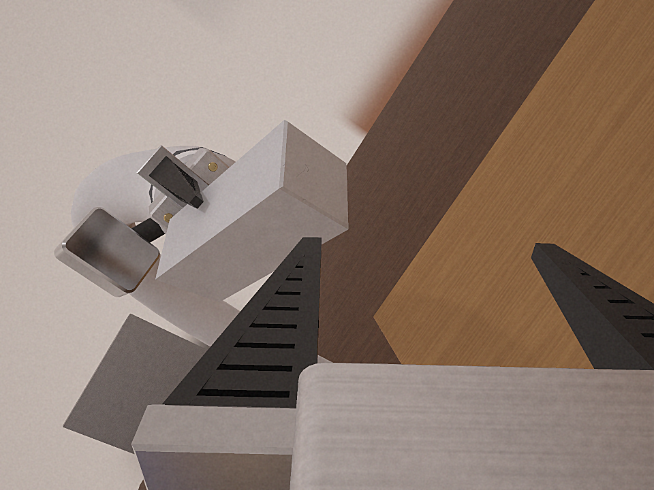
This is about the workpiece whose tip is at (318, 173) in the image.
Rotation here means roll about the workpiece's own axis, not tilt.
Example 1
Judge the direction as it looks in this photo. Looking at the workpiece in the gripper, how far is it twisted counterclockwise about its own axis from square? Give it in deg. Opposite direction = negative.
15
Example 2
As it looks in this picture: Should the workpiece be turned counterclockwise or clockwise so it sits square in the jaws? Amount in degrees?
15° clockwise
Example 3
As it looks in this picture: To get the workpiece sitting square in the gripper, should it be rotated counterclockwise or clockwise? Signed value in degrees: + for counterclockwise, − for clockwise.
-15
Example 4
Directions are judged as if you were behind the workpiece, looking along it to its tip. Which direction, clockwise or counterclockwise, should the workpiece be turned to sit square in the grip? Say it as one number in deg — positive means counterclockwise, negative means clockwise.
15
